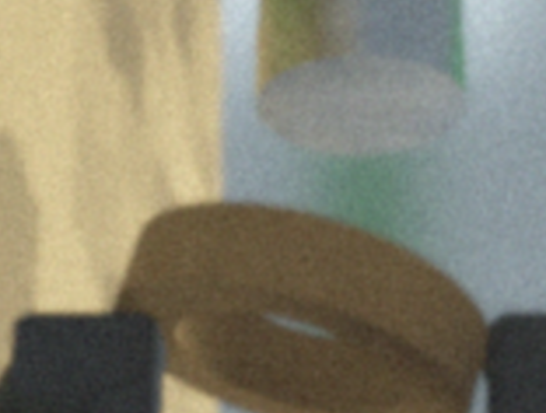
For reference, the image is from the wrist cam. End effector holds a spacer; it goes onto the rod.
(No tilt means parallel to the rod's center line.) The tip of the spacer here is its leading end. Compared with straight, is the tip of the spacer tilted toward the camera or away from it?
The tip is tilted 2° away from the camera.
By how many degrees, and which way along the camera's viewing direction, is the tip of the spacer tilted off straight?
2° away from the camera
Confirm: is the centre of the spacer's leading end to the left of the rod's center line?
yes
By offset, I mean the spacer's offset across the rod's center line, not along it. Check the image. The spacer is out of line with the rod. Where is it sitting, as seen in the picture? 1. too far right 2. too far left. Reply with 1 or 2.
2
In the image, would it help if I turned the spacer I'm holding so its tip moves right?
No
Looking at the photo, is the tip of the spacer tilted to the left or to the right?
To the right.
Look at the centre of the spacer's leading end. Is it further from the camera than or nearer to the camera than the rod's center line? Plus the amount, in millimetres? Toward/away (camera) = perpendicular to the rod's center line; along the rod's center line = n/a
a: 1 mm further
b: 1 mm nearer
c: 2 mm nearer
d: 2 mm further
d
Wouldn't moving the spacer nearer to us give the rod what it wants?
Yes
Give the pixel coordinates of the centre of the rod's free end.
(361, 107)
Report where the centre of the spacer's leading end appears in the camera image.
(312, 289)
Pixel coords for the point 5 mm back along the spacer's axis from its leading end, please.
(290, 363)
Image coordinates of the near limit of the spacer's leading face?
(311, 209)
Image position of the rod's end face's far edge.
(359, 154)
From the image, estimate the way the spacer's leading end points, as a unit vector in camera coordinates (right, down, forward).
[0.27, -0.85, 0.45]
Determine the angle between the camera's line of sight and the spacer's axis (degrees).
68°
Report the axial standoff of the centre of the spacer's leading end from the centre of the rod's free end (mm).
12 mm
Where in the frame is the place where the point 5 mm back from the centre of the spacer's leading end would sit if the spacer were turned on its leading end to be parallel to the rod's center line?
(312, 366)
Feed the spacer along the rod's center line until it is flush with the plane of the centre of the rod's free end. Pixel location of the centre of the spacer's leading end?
(313, 120)
